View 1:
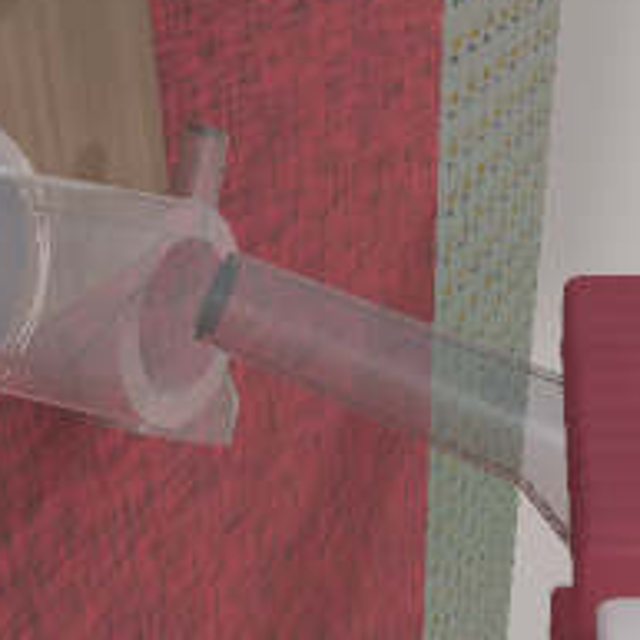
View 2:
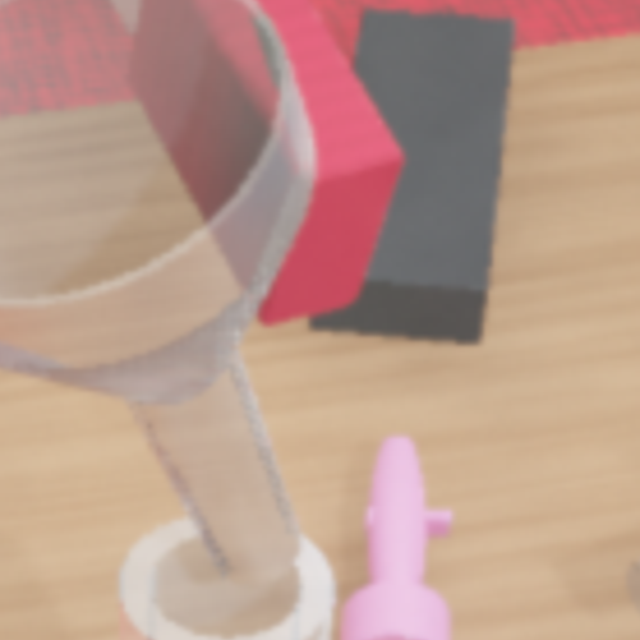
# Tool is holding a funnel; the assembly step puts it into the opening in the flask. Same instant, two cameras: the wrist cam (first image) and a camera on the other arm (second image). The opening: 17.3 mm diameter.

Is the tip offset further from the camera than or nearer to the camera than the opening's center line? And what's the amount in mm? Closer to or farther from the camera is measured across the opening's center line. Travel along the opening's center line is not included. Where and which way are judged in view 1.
nearer, 3 mm
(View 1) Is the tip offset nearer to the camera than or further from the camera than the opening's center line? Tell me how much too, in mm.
nearer, 3 mm
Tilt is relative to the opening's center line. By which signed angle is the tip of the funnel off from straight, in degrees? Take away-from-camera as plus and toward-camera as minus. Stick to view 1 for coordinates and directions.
-18°
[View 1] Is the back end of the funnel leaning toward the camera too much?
No
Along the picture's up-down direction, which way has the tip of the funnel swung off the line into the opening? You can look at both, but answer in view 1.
Upward
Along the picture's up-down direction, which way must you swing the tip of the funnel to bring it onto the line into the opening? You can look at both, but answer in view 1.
Downward
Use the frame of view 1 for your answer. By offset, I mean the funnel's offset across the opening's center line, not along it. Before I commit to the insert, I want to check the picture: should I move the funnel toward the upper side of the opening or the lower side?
Move it toward the lower side in the picture.
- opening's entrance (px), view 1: (186, 317)
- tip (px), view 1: (215, 296)
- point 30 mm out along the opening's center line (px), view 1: (454, 371)
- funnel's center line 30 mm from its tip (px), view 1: (484, 406)
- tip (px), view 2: (257, 547)
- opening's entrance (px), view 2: (225, 585)
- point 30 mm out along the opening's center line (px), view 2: (236, 376)
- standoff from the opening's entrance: 4 mm
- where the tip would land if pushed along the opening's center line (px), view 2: (255, 574)
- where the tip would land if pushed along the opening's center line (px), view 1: (178, 289)
